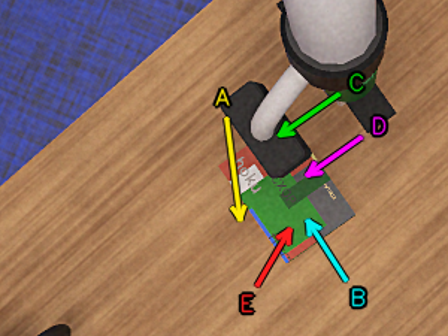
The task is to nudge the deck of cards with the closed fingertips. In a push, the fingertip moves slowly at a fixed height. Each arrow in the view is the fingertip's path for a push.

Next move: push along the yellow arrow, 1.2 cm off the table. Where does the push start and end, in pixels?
From (226, 118) to (240, 219)

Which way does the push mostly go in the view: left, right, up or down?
down

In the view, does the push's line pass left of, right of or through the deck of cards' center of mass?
Left of it

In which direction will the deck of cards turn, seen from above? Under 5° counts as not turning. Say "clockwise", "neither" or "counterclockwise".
counterclockwise
